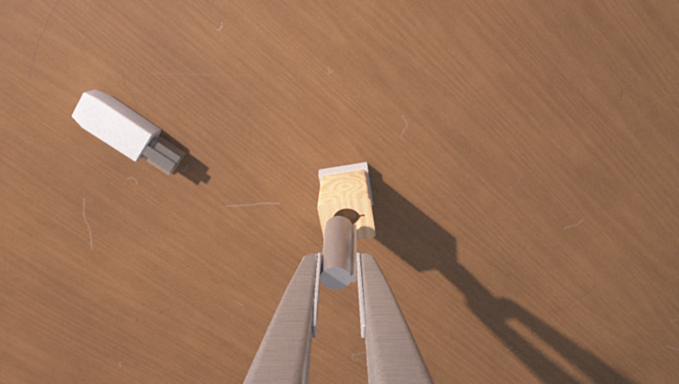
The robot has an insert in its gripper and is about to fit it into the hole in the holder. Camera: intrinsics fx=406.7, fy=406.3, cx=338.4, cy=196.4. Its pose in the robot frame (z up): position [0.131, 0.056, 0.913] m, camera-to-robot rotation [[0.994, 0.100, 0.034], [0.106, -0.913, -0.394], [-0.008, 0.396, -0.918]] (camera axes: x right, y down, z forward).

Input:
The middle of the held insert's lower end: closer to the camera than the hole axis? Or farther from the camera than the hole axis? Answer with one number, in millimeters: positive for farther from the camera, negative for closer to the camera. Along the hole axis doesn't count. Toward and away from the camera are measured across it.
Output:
-1.7
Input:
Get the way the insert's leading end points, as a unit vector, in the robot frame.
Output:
[0.01, 0.21, -0.98]
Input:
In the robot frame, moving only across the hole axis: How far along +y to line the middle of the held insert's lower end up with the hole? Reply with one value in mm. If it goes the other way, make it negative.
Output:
-1.3
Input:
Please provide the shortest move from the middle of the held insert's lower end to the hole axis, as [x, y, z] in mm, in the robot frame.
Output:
[3.4, -1.3, 0.0]
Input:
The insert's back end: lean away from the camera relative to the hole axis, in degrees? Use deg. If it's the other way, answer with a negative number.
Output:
12
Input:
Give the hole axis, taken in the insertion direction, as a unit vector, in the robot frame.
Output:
[0.00, 0.00, -1.00]
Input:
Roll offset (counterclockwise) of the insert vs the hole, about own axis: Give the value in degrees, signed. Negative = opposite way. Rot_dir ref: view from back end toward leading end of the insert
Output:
-10
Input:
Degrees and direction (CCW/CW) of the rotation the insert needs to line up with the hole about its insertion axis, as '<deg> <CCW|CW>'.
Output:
10 CCW
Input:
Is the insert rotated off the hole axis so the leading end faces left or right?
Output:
Right
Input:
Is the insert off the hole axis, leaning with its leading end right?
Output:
Yes
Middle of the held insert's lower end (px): (338, 226)
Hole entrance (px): (346, 221)
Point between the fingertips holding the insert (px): (338, 258)
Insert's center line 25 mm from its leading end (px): (335, 272)
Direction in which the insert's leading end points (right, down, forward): [0.04, -0.57, 0.82]
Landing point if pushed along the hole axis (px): (338, 217)
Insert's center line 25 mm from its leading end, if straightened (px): (338, 261)
